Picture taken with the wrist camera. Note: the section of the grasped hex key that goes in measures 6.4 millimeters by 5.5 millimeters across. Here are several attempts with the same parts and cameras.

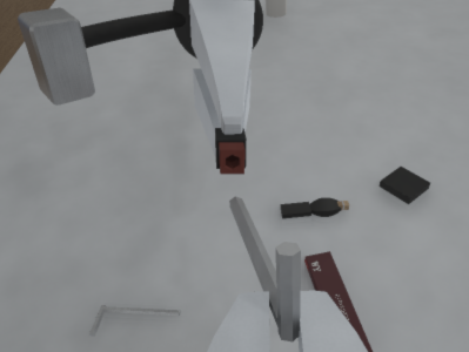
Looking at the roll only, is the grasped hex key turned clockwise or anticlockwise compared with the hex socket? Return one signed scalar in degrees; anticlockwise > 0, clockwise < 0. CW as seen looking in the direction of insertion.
4

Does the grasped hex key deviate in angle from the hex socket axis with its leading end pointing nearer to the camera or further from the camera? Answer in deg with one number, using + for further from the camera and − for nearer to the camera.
3
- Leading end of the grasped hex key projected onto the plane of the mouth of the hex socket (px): (232, 180)

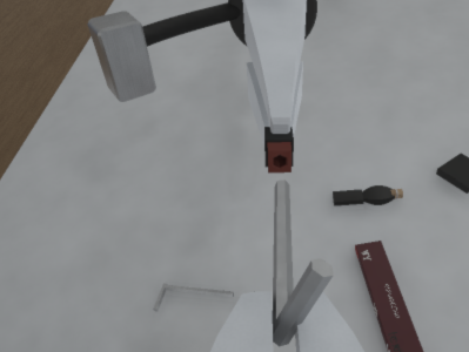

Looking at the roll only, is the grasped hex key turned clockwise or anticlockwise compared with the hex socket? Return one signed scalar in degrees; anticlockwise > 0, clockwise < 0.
-21

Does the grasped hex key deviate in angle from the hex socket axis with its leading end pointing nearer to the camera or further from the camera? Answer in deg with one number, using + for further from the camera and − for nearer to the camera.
-1
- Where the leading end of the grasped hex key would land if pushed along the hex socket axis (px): (279, 156)

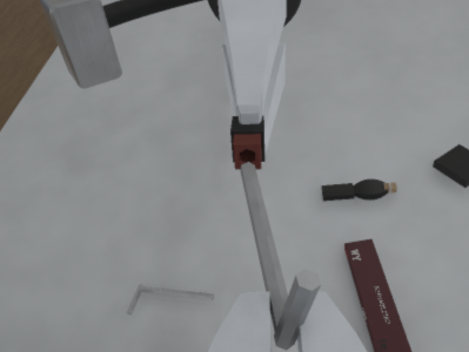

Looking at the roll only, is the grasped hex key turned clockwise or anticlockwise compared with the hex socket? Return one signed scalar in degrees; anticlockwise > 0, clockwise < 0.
-10

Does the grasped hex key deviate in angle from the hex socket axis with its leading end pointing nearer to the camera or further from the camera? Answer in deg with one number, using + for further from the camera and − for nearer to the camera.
-8
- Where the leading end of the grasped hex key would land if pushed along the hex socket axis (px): (247, 160)

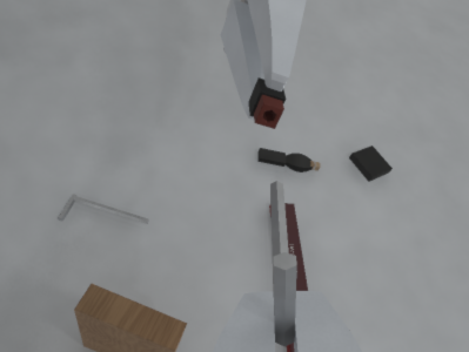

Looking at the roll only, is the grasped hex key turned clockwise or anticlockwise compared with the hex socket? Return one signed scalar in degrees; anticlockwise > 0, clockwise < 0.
22

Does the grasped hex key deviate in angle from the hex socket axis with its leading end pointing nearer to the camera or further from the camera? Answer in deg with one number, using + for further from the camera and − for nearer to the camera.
9
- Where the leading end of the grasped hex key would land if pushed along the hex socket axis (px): (266, 123)

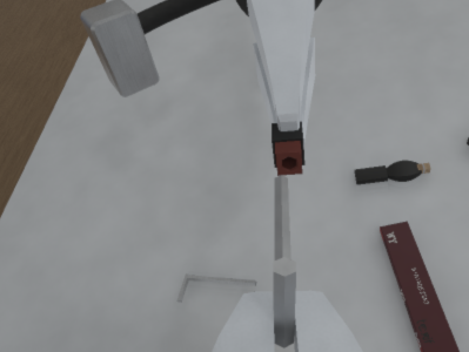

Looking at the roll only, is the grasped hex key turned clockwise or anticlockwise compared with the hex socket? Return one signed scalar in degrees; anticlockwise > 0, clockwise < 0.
-5

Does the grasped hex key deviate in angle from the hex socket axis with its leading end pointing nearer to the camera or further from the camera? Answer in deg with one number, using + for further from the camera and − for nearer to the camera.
2
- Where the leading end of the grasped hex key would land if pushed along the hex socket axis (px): (280, 165)

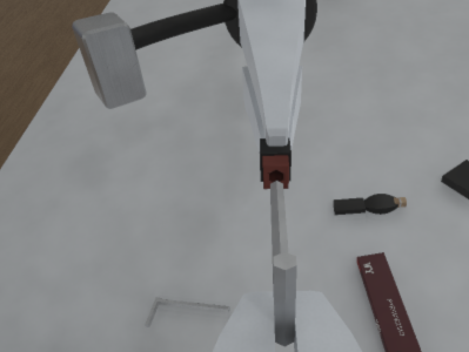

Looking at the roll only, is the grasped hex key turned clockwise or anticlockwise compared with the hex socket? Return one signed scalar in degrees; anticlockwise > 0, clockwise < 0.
0

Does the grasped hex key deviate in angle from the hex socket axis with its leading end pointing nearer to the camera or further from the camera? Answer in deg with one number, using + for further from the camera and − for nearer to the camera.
0
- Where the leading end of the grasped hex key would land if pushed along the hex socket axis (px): (276, 177)
